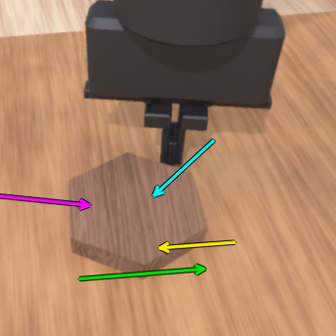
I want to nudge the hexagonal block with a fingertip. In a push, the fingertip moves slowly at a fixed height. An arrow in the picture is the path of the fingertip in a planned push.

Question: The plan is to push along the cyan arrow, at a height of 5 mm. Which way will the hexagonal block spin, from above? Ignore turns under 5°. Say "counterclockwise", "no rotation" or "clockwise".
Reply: no rotation
